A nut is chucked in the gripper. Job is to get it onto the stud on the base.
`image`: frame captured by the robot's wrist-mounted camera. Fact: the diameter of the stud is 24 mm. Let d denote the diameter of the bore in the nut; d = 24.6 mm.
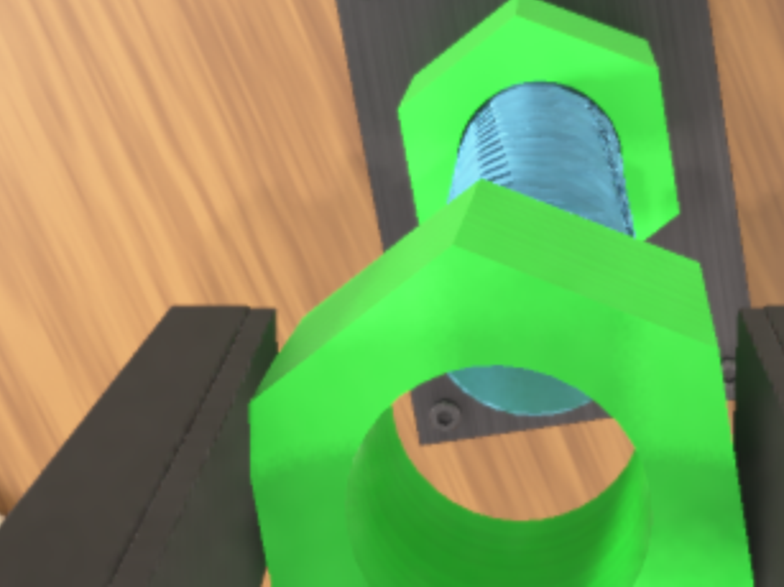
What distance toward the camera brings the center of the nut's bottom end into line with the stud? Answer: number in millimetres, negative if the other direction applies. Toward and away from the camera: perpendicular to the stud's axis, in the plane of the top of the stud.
4.1
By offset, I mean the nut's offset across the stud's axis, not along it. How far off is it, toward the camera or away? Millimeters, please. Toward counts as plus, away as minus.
-4.1 mm
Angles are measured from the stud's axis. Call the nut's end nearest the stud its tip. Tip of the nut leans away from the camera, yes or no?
Yes
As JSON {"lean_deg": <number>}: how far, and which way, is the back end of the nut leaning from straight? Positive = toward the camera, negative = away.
{"lean_deg": 3}
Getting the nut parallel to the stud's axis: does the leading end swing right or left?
left
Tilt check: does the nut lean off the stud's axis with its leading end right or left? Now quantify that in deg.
right, 3 degrees
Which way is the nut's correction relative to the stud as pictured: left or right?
Right
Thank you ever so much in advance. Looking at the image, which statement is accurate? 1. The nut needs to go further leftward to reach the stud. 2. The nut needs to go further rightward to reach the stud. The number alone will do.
2
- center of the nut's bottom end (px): [517, 399]
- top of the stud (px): [534, 316]
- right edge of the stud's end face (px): [638, 320]
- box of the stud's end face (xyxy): [430, 216, 639, 413]
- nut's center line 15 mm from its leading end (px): [503, 479]
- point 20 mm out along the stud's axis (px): [531, 415]
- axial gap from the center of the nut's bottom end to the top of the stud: 9.7 mm
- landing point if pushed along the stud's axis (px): [520, 352]
